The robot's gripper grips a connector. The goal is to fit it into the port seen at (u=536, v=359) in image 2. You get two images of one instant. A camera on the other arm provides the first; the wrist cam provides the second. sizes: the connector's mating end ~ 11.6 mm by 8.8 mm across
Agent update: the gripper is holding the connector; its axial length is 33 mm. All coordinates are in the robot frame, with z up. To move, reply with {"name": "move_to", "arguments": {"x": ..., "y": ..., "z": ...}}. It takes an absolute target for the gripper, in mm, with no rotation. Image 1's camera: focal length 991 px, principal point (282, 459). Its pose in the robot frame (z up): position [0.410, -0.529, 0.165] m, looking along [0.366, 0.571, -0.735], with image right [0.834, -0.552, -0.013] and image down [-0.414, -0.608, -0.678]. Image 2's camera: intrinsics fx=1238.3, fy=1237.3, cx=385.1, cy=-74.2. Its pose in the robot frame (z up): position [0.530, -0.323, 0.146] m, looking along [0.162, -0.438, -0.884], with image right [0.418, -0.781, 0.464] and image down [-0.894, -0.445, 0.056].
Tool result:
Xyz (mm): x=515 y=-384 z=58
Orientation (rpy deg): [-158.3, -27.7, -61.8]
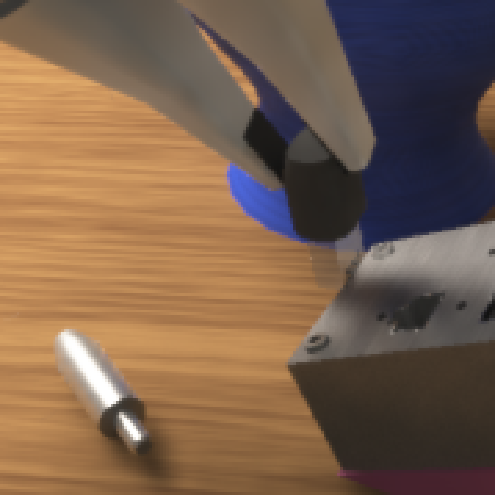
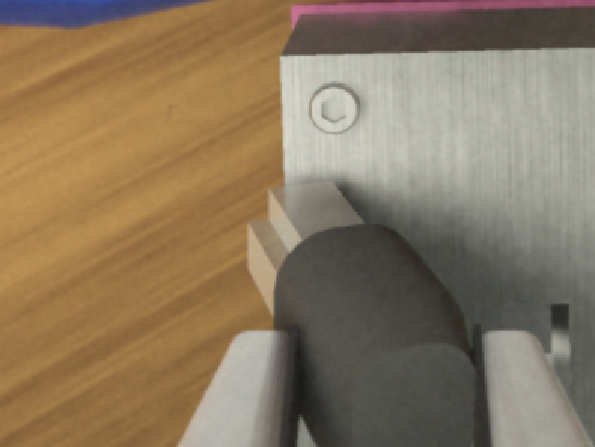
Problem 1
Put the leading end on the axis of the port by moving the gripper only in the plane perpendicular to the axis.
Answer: {"name": "move_to", "arguments": {"x": 513, "y": -410, "z": 69}}
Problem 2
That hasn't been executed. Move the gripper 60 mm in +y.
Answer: {"name": "move_to", "arguments": {"x": 515, "y": -324, "z": 58}}
